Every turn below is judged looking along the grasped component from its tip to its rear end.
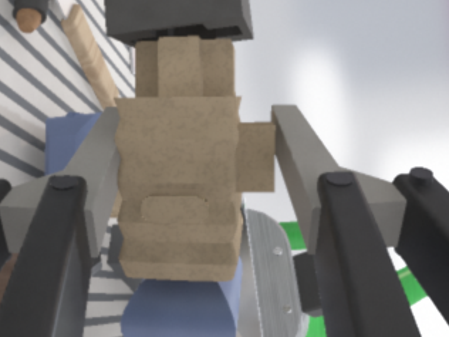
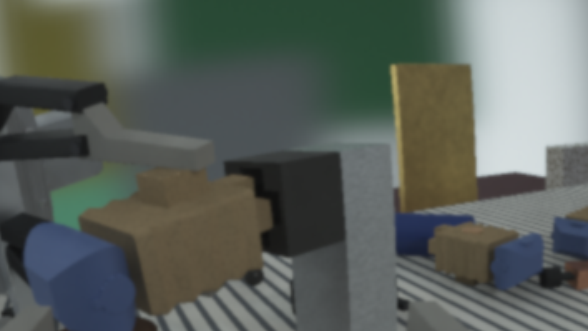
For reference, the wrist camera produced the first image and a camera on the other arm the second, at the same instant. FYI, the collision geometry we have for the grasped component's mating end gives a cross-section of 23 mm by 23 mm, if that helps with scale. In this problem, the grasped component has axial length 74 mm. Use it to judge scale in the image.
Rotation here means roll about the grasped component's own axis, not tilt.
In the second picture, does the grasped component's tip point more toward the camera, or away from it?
Away

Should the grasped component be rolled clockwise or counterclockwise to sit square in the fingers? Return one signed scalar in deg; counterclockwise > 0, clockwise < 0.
6

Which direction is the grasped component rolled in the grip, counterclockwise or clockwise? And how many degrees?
Clockwise, 6°
